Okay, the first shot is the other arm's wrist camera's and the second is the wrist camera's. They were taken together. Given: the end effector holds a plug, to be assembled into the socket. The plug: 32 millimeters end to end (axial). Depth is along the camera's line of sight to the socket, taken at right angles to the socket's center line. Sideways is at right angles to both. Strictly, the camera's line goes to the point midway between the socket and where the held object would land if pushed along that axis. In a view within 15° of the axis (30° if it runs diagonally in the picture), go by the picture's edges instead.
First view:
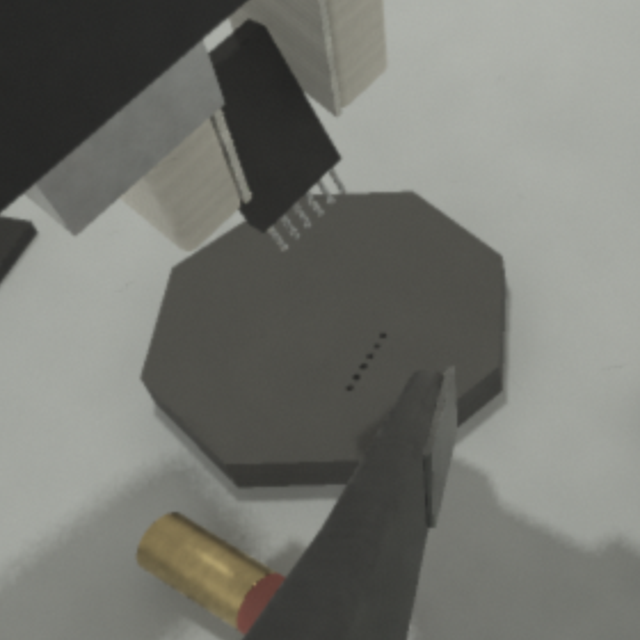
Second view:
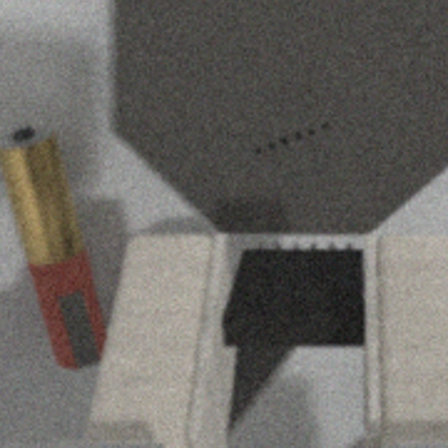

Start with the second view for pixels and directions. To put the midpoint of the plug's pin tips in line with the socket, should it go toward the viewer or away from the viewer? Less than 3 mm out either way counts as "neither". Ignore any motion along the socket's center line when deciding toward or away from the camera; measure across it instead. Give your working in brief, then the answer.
The second view: tip at (305, 246), socket at (291, 138)
The first view: tip at (314, 219), socket at (366, 361)
Let g be the gap along the axis, d the offset away from the second view's camera, and s the offset to the right in the second view
s ≈ -3.5 mm
In the second view it looks 14.9 mm out along the axis: 0.33 g + 0.94 d + 0.03 s = 14.9
In the first view it looks 22.6 mm out along the axis: 0.63 g - 0.53 d + 0.57 s = 22.6
Solving: g = 40.5 mm, d = 1.7 mm
Answer: neither
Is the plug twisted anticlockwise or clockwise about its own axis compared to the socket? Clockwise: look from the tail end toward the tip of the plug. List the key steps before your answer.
Across its tip, its midline runs from (258, 246) to (352, 246)
Matched to the socket, that would run from (260, 260) to (350, 232)
So it's rolled about 18° clockwise
Answer: clockwise
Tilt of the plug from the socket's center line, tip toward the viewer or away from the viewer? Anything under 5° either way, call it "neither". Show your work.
Tip at (305, 246)
30 mm back along its center line: (294, 328)
If it were straight, that would be at (338, 352)
The difference has a component of 34.6 px toward the viewer
At about 7.56 px/mm, that's 34.6 / 7.56 = 4.6 mm
Its tail end leans asin(4.6 / 30) = 9° that way, so its tip points away from the viewer
Answer: away
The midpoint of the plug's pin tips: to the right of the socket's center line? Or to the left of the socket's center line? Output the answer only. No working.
left
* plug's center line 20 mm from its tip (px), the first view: (252, 124)
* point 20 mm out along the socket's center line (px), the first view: (344, 288)
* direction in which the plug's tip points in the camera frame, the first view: [0.22, 0.55, 0.80]
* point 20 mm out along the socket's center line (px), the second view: (306, 178)
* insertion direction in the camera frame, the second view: [-0.17, -0.37, 0.91]
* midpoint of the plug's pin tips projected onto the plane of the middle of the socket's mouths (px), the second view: (276, 153)
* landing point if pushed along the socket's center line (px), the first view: (365, 378)
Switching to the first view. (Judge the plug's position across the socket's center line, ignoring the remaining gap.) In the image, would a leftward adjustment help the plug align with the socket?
No
